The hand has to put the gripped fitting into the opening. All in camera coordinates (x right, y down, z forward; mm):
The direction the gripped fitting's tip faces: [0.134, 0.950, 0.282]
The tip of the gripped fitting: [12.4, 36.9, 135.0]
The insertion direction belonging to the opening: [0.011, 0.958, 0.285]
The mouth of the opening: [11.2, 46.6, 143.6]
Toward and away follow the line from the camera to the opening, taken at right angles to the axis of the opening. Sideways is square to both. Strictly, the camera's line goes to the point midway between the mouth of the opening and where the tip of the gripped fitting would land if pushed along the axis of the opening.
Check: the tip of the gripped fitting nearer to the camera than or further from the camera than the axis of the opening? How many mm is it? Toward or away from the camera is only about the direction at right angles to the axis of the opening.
nearer, 5 mm
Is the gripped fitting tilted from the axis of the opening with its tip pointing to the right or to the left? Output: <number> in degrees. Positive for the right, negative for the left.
7
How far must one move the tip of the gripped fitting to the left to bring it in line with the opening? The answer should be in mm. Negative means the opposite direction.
2
